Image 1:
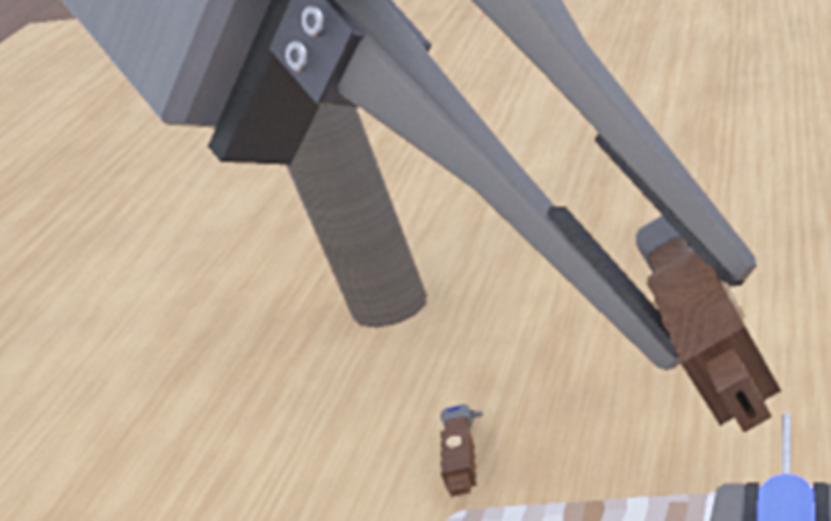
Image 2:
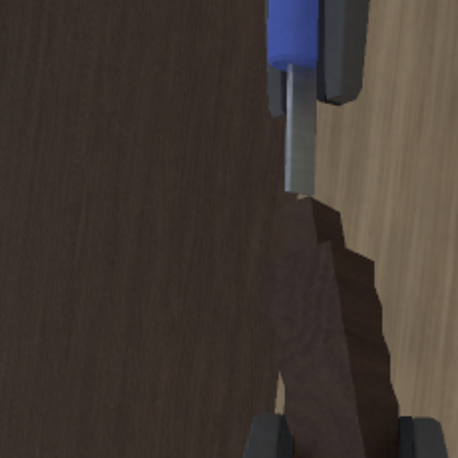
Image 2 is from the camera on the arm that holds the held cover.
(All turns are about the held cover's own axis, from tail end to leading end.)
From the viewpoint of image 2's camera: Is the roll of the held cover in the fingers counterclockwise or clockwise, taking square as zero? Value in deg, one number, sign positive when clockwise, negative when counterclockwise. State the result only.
-29.0
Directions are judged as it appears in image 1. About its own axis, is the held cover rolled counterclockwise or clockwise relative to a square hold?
Clockwise
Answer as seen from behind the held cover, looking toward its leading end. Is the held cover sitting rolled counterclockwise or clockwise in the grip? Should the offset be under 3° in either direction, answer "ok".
Counterclockwise
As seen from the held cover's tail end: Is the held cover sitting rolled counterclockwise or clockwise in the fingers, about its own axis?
Counterclockwise
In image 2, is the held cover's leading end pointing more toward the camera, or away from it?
Away
